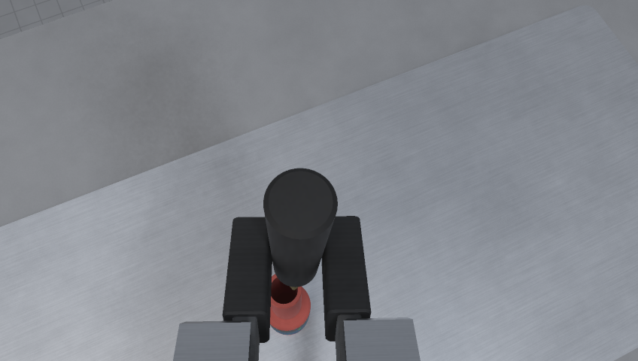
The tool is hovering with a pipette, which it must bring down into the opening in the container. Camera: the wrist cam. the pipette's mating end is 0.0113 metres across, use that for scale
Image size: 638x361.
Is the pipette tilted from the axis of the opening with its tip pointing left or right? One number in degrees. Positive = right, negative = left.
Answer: -1

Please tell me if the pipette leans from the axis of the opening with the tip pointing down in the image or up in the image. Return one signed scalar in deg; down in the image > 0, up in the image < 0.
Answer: -1

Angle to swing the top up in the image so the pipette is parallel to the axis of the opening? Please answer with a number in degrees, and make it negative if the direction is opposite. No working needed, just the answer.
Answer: 1

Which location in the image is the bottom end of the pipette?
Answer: x=294, y=287

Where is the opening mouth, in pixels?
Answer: x=283, y=289

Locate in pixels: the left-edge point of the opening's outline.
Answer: x=269, y=289

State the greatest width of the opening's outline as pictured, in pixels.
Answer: 29 px

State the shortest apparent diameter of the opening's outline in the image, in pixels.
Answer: 28 px

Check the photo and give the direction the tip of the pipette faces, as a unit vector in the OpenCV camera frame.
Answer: [-0.06, 0.33, 0.94]

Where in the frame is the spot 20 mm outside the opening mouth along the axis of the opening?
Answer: x=282, y=282

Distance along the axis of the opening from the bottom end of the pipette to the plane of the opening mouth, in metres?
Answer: Can't tell exactly when looking along the axis: roughly 0.0000 to 0.0130 m. A look from the side would help.

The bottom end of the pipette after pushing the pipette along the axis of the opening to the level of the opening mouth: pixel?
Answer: x=294, y=290

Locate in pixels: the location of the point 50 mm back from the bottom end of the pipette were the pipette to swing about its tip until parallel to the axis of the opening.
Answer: x=293, y=263
